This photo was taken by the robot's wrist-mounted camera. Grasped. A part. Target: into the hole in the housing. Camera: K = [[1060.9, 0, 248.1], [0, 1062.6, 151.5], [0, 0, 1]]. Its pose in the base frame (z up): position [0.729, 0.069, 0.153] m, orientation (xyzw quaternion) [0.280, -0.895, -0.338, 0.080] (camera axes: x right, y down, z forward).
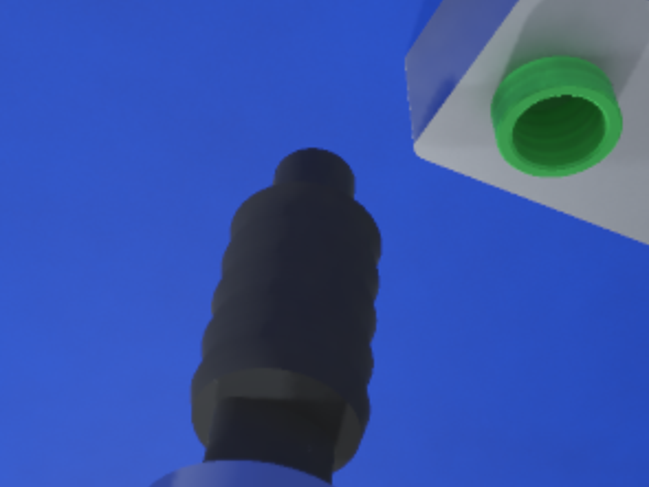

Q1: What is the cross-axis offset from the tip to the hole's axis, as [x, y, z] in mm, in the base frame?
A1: [-27.8, -23.1, 0.0]

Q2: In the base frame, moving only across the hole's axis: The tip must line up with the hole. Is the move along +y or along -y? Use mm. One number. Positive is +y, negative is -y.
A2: -23

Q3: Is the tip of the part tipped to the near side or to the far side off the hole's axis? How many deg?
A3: far side, 6°

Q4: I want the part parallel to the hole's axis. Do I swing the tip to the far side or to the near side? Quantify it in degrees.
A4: near side, 6°

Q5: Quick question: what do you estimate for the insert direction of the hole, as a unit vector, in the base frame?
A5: [0.00, 0.00, -1.00]

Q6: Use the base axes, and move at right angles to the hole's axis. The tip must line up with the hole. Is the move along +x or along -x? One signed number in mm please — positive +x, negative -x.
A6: -28

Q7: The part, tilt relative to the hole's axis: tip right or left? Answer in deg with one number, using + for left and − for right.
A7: -5

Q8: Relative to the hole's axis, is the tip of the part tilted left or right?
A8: right
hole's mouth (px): (559, 133)
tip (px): (315, 179)
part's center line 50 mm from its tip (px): (270, 459)
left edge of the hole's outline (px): (512, 139)
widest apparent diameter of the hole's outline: 95 px
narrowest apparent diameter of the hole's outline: 69 px
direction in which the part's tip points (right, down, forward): [0.15, -0.58, 0.80]
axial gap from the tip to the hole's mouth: 8 mm
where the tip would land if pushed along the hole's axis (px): (314, 145)
